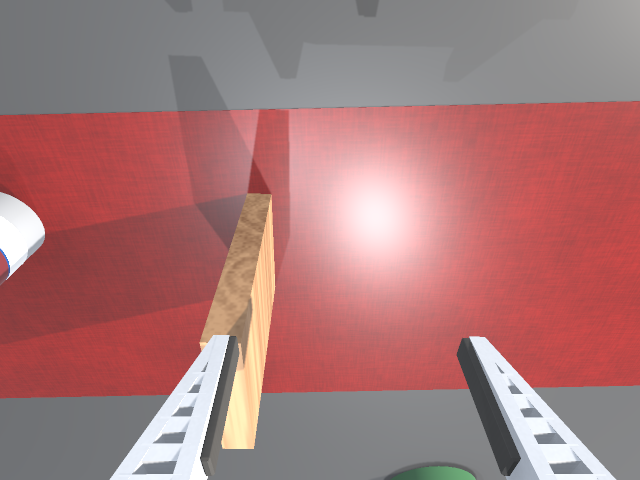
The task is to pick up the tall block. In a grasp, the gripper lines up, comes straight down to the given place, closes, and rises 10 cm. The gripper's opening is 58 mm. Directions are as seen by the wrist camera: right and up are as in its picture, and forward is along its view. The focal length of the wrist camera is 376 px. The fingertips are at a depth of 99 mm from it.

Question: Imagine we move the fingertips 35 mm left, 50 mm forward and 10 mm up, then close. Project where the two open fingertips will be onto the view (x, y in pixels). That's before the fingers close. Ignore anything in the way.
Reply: [178, 282] and [325, 283]

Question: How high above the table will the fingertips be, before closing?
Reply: 57 mm

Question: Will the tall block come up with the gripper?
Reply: Yes

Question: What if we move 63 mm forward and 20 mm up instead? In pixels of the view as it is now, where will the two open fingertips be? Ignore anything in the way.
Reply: [270, 257] and [404, 259]

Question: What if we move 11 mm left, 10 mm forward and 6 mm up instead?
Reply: [209, 314] and [409, 316]

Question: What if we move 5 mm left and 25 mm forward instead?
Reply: [240, 322] and [415, 323]

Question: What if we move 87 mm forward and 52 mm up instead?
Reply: [276, 189] and [393, 191]

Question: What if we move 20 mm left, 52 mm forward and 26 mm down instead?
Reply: [217, 374] and [362, 374]

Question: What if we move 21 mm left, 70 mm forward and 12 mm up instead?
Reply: [225, 273] and [354, 274]

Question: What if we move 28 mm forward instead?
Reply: [256, 321] and [428, 322]

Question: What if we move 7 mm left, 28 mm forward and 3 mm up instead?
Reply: [234, 311] and [406, 312]
